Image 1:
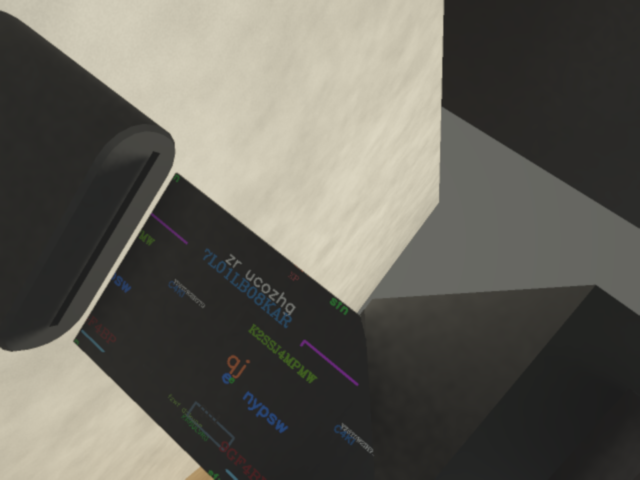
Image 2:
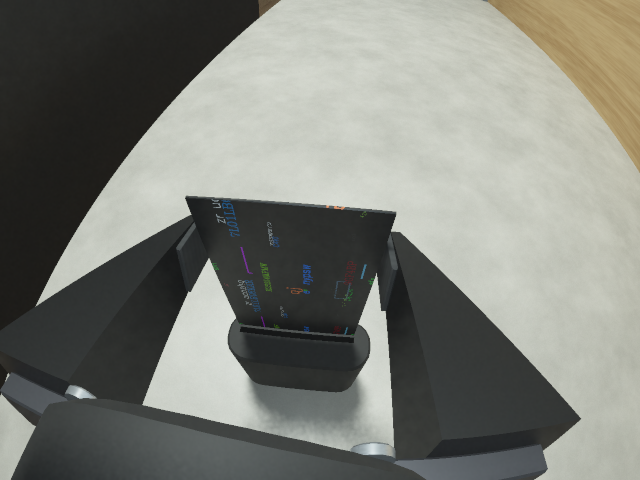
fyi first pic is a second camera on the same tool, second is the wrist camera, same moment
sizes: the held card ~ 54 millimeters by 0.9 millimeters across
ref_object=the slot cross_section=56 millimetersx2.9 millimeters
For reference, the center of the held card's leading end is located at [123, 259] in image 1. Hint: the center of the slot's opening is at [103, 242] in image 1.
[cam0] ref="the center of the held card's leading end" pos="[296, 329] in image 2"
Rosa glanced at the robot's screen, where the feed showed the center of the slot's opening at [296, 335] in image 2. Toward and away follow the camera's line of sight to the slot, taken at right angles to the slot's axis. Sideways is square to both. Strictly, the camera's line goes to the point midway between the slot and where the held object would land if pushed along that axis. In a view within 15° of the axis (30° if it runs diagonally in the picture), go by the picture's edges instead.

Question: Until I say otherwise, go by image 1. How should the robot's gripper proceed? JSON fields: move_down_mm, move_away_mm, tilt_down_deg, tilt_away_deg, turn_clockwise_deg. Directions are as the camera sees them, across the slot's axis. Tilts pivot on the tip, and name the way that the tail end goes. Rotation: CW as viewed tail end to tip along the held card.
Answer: {"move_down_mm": 0.1, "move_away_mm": -0.1, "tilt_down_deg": 0, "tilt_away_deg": 0, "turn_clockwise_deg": 0}
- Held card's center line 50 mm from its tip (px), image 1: [268, 387]
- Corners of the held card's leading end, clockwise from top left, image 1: [172, 176], [174, 176], [77, 336], [74, 337]
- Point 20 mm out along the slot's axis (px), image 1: [156, 289]
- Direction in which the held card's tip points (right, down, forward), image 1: [-0.78, -0.59, 0.24]
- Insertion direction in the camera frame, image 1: [-0.78, -0.58, 0.24]
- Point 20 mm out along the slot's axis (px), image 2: [295, 320]
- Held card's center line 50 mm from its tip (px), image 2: [291, 276]
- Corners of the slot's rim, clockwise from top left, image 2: [240, 326], [354, 337], [354, 343], [239, 331]
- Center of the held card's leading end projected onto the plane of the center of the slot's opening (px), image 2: [296, 335]
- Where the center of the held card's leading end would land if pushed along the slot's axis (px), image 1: [103, 242]
